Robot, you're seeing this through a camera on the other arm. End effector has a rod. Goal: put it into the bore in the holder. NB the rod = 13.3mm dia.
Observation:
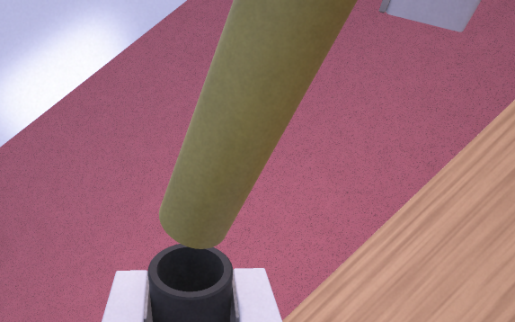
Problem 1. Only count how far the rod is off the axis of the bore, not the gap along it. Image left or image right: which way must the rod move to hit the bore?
Image left
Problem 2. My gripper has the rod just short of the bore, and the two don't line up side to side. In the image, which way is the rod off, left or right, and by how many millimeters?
Right, 0.8 mm
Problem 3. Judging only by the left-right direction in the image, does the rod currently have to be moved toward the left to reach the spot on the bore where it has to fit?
Yes
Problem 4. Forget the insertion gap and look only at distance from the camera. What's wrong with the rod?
Too close to the camera.
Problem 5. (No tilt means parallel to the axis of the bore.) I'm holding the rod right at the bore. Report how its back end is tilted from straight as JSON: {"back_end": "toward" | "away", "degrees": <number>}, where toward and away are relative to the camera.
{"back_end": "toward", "degrees": 13}
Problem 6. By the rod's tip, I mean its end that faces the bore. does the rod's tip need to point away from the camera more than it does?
no
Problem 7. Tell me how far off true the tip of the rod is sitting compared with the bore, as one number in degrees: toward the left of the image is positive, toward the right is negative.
17°
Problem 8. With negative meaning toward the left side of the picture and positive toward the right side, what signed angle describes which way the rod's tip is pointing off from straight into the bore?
-17°
